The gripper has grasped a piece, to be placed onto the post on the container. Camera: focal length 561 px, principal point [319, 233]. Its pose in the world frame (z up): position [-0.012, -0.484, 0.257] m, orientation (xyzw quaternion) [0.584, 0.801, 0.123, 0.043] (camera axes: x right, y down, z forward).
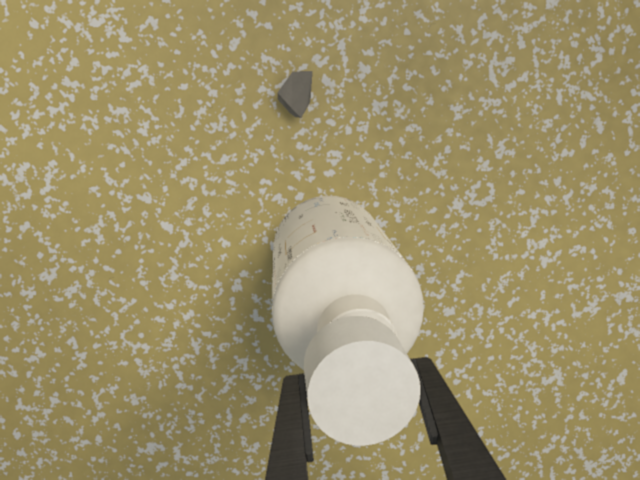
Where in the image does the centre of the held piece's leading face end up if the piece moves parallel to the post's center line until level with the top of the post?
[349, 346]
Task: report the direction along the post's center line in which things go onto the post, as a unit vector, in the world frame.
[0.00, 0.00, -1.00]
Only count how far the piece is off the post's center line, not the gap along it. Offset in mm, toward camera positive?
1.1 mm
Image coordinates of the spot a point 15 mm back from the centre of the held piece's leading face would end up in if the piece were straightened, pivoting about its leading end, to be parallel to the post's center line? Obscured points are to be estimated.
[362, 391]
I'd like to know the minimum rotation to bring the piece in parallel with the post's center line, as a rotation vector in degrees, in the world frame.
[0, 2, 0]
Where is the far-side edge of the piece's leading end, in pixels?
[367, 406]
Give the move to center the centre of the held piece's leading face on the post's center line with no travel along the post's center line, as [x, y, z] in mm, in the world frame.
[-0.8, 3.1, 0.0]
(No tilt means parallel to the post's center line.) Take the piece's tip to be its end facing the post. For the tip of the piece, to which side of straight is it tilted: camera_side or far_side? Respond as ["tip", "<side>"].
["tip", "far_side"]
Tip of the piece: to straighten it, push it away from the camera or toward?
Toward
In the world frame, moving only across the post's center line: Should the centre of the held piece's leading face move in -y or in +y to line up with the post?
+y
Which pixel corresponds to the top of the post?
[359, 346]
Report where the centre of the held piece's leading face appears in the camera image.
[354, 363]
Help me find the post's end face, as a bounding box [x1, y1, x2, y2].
[321, 311, 397, 380]
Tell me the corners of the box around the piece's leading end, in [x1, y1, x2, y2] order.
[303, 315, 403, 408]
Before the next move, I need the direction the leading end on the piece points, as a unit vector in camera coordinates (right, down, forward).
[-0.08, -0.21, 0.97]
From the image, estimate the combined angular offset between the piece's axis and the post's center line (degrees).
2 degrees
